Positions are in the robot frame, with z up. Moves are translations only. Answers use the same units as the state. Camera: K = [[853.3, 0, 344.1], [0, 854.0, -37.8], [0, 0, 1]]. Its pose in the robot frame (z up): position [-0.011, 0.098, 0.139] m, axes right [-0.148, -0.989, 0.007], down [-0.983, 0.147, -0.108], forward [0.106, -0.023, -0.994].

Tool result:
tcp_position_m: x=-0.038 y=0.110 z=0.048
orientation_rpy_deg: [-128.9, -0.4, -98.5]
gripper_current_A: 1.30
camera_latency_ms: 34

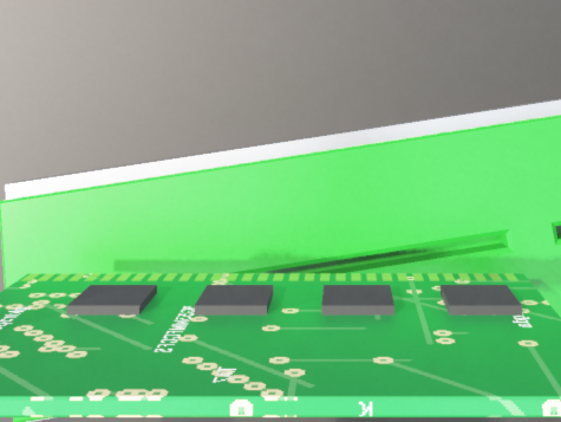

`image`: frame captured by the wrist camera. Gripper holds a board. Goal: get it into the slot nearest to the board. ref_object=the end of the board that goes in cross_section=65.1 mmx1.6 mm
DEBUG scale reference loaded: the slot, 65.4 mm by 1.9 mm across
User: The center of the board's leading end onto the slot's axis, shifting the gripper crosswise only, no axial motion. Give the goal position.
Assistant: x=-0.039 y=0.110 z=0.048

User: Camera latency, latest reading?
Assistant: 34 ms
